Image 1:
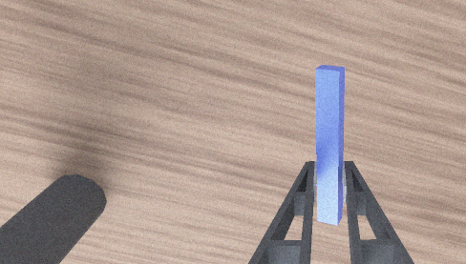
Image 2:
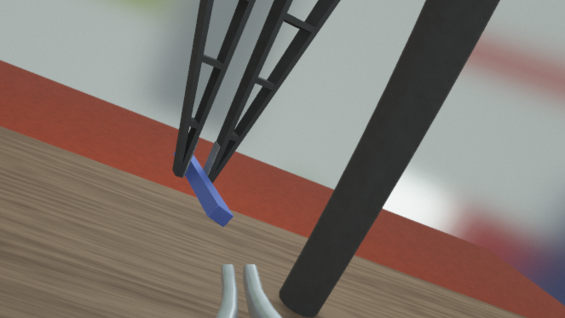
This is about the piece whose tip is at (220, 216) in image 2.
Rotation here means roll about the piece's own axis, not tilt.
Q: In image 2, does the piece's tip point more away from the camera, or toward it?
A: Toward
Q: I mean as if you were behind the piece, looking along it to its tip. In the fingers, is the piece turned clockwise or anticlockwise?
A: Anticlockwise
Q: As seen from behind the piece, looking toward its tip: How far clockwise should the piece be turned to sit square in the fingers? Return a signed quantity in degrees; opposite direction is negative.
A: 21
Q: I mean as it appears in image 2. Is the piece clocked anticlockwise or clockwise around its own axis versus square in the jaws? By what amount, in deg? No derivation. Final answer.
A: Clockwise, 21°
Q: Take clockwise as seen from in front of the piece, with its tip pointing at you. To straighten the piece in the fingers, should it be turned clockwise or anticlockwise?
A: Anticlockwise
